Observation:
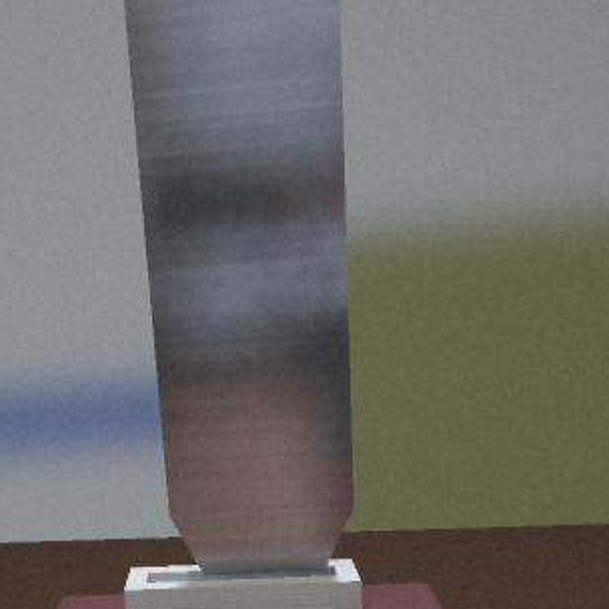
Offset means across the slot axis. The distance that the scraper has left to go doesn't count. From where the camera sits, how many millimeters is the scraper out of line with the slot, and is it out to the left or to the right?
2.7 mm, to the right
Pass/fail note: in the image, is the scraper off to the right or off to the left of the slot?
Off to the right
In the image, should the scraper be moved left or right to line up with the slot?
Left
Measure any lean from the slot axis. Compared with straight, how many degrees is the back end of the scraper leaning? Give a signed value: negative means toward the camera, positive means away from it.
-10°
